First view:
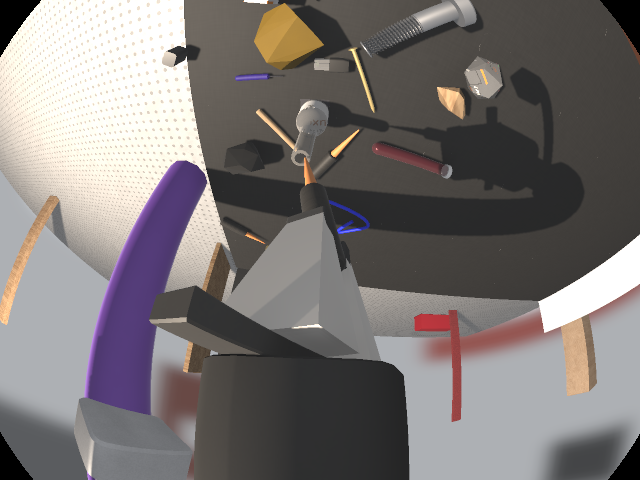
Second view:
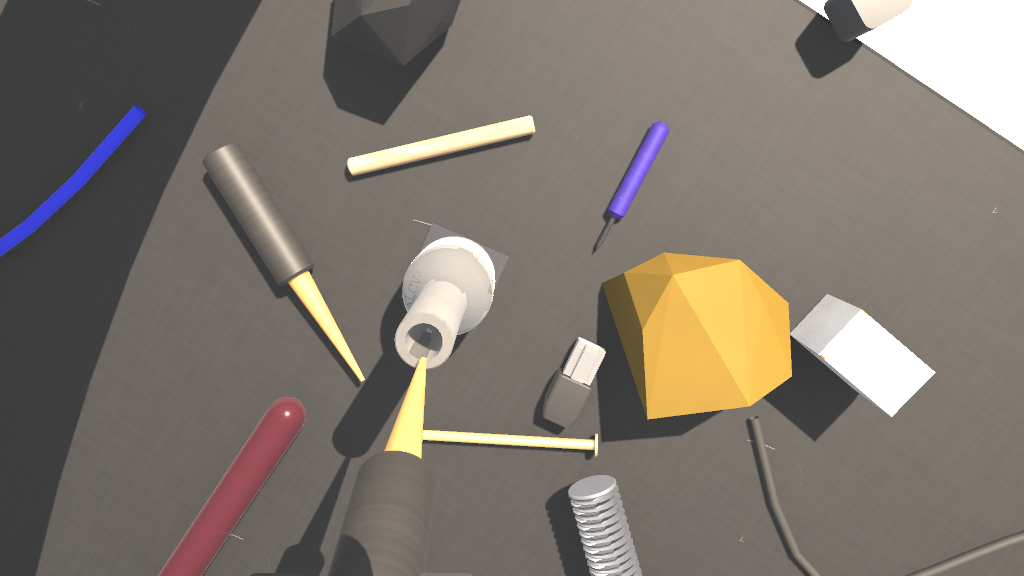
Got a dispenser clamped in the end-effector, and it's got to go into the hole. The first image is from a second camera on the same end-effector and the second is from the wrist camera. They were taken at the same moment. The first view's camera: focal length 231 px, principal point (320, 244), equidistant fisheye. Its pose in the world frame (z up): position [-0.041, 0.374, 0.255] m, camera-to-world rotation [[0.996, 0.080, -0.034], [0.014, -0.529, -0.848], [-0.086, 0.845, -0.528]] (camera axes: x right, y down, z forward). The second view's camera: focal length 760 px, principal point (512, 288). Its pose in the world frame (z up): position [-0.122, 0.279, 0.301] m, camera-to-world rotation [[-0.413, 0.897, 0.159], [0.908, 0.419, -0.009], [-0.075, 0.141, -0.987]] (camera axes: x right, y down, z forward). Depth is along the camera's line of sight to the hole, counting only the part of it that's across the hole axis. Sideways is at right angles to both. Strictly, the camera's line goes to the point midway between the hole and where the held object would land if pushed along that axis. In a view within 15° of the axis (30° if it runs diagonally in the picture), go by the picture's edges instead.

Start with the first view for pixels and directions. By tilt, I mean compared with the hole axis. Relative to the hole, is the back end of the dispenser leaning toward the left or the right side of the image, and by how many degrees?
Toward the right side, 11 degrees
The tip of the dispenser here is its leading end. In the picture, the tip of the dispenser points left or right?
left
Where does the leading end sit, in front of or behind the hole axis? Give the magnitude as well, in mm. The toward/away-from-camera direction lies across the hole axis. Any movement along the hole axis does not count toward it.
In front, 2.8 mm
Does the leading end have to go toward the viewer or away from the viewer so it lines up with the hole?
Away
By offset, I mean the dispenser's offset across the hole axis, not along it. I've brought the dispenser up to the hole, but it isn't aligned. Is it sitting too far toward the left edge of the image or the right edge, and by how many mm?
The right edge, 3.5 mm
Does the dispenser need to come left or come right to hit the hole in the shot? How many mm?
Left, 3.5 mm
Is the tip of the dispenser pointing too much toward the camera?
No
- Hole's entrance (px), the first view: (300, 158)
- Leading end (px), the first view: (305, 158)
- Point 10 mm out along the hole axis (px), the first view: (298, 165)
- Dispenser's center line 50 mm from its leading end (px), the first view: (313, 193)
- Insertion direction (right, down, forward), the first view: [0.08, -0.80, 0.59]
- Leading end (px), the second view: (423, 360)
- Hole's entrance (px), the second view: (423, 341)
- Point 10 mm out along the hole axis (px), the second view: (419, 351)
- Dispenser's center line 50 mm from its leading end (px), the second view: (396, 483)
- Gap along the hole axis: 2.1 mm
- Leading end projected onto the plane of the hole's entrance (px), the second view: (424, 357)
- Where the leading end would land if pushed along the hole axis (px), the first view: (305, 156)
